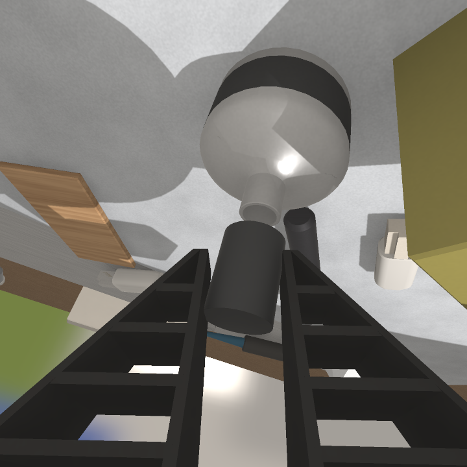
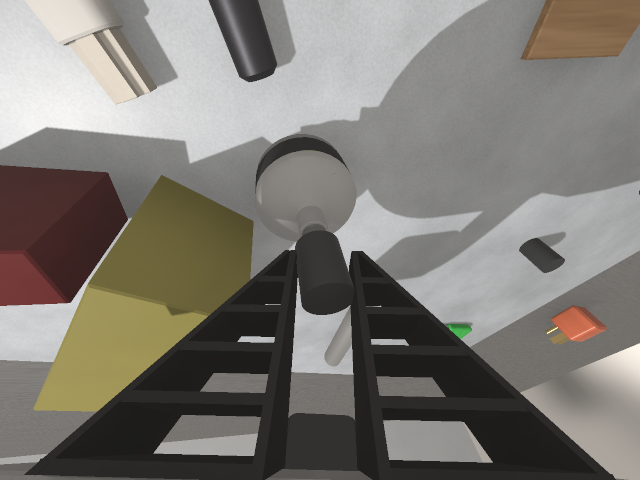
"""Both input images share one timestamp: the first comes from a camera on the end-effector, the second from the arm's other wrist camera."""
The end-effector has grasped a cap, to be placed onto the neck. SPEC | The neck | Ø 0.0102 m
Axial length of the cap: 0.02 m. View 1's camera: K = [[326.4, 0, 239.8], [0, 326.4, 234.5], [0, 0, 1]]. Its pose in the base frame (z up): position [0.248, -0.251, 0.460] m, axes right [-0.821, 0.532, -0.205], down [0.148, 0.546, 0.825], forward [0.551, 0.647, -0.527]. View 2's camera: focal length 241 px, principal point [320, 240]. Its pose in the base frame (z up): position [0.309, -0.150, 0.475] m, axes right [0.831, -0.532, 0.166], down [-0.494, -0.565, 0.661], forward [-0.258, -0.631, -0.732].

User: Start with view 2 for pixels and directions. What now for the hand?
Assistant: It's lined up and straight, so push it straight on.

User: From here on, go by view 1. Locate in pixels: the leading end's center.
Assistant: [254, 238]

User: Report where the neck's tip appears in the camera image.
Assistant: [259, 215]

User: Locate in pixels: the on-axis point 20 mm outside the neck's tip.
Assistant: [242, 291]

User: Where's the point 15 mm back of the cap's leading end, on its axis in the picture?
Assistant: [242, 298]

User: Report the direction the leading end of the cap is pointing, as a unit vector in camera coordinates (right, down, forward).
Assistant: [0.20, -0.82, 0.53]

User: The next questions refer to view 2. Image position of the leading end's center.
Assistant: [317, 246]

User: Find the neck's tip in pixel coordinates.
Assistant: [314, 233]

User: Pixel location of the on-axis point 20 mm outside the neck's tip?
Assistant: [324, 279]

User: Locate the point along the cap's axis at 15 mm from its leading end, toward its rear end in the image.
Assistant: [325, 284]

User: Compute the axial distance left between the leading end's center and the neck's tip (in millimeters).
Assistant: 7 mm

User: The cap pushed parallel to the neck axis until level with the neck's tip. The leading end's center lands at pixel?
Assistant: [314, 233]

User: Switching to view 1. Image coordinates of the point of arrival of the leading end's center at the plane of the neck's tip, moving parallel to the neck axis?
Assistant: [259, 215]
